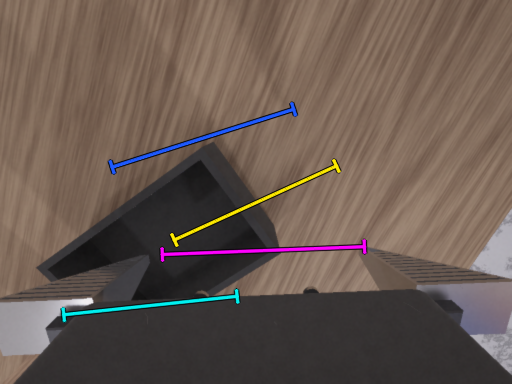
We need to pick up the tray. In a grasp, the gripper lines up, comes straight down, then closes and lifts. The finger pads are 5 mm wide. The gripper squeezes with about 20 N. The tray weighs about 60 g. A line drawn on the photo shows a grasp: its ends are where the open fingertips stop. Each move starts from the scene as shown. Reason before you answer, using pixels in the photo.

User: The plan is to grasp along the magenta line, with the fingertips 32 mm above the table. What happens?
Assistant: Open fingertips: (162, 254) and (364, 246)
Way in: clear.
The fingers overlap it by 5 mm from their tips.
Width at the pads: 13 mm
Once gripped, the pads press on it about 20° from head-on.
Weight: about 60 g
Center of mass: (172, 240), 58 mm horizontally from the middle of where it's gripped
The pads can hold that.
Answer: It's held firmly, and lifts cleanly.

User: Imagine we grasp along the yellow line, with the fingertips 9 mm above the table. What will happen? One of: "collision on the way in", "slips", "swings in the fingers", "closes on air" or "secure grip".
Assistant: Open fingertips: (174, 239) and (336, 165)
Way in: clear.
The fingers overlap it by 28 mm from their tips.
Width at the pads: 6 mm
Once gripped, the pads press on it head-on.
Weight: about 60 g
Center of mass: (172, 240), 53 mm horizontally from the middle of where it's gripped
The pads can hold that.
Answer: secure grip
